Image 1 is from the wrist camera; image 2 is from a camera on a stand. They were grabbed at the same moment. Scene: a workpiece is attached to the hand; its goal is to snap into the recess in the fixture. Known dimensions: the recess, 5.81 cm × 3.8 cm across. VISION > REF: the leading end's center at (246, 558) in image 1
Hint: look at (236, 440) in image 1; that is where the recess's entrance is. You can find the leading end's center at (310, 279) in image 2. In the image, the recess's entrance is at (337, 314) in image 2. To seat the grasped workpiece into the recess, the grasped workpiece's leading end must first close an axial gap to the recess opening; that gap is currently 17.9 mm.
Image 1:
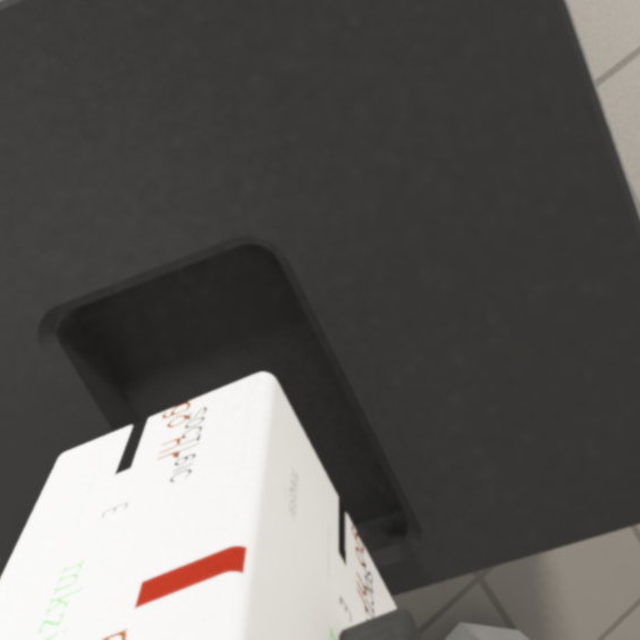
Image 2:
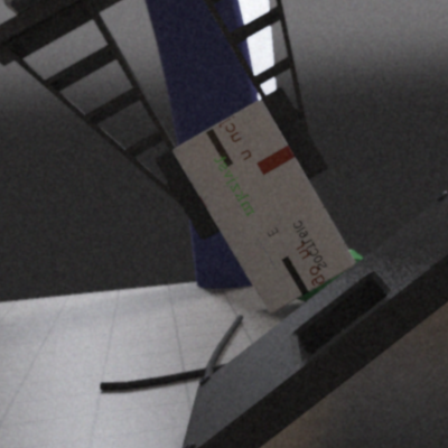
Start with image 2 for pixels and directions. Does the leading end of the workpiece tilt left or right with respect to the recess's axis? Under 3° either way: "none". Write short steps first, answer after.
Leading end at (310, 279)
50 mm back along its center line: (238, 156)
If it were straight, that would be at (222, 167)
The difference has a component of 18.7 px right
At about 2.87 px/mm, that's 18.7 / 2.87 = 6.5 mm
Its back end leans asin(6.5 / 50) = 7° that way, so its leading end points left
Final answer: Left

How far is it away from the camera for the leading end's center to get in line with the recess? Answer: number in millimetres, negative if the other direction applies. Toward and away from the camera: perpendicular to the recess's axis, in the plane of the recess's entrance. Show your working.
Image 2: leading end at (310, 279), recess at (337, 314)
Image 1: leading end at (246, 558), recess at (236, 440)
Let g be the gap along the axis, d the offset away from image 2's camera, and s the offset to the right in image 2
s ≈ 0.2 mm
In image 2 it looks 15.9 mm out along the axis: 0.98 g + 0.18 d = 15.9
In image 1 it looks 7.4 mm across the axis (right is positive): -0.72 d + 0.69 s = 7.4
Solving: g = 18.1 mm, d = -10.1 mm
Final answer: 10.1

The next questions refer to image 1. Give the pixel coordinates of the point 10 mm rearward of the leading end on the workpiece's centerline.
(240, 601)

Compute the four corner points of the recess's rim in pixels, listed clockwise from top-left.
(39, 325), (263, 240), (417, 545), (214, 607)

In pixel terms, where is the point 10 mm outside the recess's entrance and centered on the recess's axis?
(223, 476)

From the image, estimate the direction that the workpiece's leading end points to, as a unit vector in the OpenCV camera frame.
[-0.07, -0.38, 0.92]

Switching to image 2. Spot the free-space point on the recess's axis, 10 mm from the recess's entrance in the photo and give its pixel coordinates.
(320, 293)

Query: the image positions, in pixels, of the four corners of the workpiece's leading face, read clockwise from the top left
(270, 291), (343, 249), (355, 264), (271, 313)

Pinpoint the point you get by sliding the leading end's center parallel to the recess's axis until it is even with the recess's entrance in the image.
(340, 318)

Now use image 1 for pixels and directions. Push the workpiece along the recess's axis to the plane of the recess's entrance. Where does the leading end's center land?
(267, 487)
